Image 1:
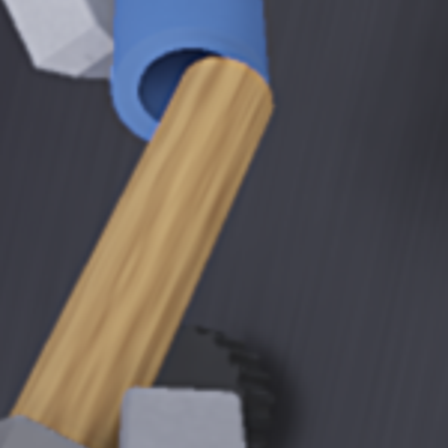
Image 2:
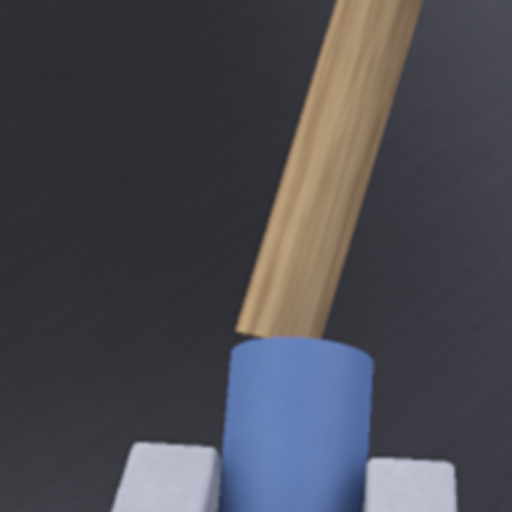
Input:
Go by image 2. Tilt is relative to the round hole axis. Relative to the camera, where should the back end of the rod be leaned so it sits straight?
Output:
Away from the camera
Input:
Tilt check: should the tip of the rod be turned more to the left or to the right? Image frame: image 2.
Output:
right
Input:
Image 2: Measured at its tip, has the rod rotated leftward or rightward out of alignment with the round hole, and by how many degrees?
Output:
Leftward, 12°
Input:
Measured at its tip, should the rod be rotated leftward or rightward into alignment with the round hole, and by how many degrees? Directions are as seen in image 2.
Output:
Rightward, 12°
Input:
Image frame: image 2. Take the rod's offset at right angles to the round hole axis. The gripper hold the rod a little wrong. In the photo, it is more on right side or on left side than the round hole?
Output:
Left side
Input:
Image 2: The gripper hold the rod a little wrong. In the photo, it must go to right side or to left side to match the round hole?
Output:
Right side
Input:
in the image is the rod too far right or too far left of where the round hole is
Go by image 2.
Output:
too far left
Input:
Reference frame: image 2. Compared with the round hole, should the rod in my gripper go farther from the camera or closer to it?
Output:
It should go closer to the camera.
